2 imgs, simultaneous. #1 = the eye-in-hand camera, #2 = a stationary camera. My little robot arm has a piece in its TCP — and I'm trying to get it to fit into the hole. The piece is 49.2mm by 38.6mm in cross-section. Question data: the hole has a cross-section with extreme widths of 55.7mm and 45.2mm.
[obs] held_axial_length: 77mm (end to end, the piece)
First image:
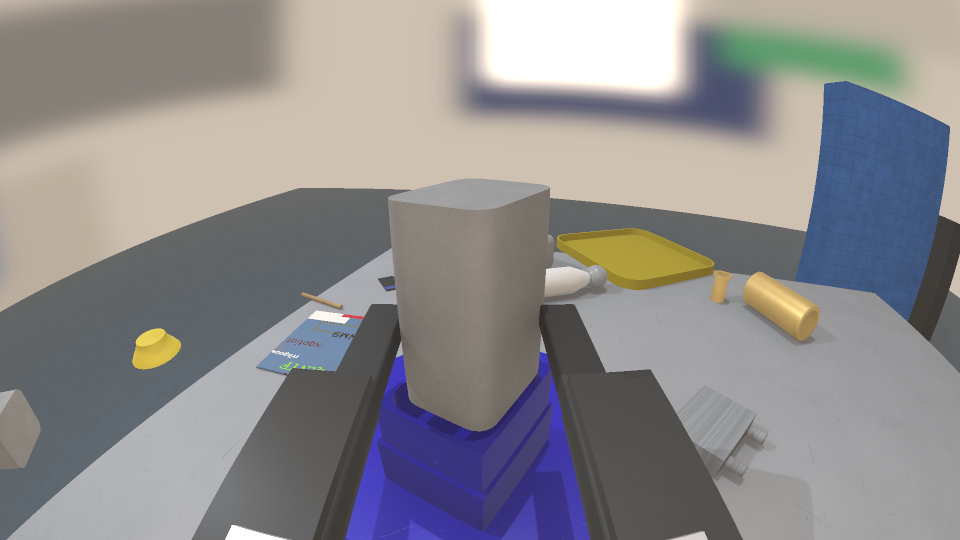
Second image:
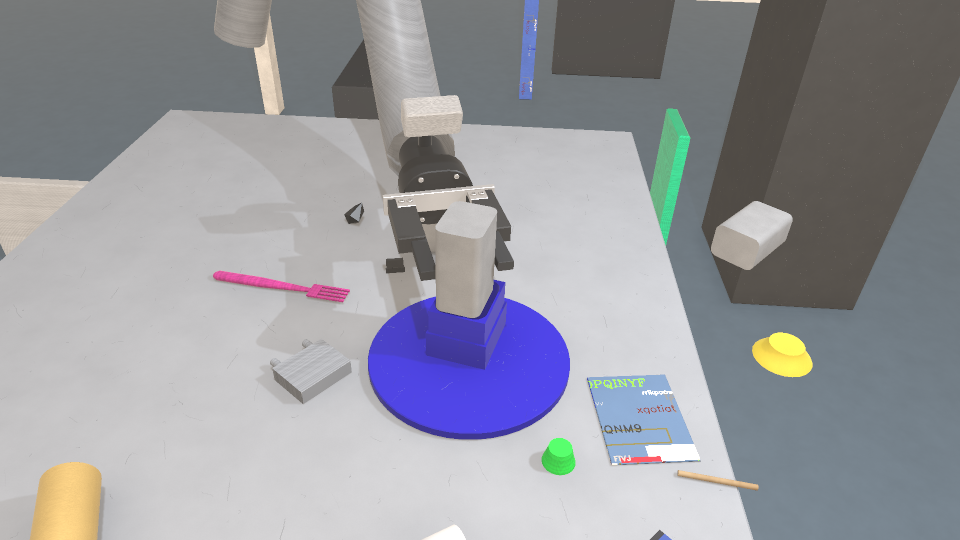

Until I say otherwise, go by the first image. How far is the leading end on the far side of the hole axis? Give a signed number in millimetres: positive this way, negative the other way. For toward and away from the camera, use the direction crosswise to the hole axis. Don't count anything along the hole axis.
0.9

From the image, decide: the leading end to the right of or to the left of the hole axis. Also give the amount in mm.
2.8 mm right

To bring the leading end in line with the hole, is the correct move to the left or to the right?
left

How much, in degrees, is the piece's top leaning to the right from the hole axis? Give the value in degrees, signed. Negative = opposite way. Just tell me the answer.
0

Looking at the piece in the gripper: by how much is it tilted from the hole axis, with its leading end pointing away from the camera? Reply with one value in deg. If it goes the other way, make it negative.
0

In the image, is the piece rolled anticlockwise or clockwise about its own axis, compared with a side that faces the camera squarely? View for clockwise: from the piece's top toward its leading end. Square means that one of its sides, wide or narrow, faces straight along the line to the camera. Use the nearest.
clockwise

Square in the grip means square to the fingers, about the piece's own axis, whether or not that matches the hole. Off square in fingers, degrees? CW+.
+32°

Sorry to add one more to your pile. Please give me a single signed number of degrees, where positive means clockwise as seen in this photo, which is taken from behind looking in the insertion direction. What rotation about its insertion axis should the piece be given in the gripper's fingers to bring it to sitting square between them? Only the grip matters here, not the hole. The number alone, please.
-32

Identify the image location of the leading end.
(475, 382)

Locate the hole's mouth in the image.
(469, 384)

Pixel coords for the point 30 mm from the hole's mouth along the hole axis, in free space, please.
(468, 320)

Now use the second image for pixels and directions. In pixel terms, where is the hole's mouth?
(467, 296)

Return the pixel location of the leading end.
(465, 296)

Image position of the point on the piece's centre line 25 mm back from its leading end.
(465, 273)

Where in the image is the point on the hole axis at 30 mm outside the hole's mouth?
(468, 267)

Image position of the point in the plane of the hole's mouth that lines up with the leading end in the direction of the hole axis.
(465, 297)

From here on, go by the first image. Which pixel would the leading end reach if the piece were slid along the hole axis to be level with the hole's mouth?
(475, 382)

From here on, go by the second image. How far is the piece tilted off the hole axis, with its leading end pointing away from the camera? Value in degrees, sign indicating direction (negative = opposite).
0

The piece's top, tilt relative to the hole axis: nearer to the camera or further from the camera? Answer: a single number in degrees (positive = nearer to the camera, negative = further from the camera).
0
